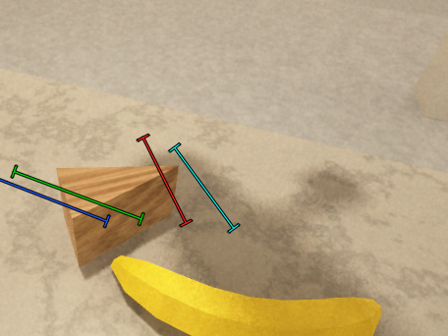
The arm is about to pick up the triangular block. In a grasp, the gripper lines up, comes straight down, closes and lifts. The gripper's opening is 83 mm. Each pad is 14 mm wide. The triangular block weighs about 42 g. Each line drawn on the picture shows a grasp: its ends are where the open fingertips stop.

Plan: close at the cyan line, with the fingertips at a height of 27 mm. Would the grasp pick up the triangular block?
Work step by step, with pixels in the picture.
Open fingertips: (174, 147) and (233, 228)
Way in: clear.
Between the pads: nothing. They close 10 mm to the side of it.
Answer: No
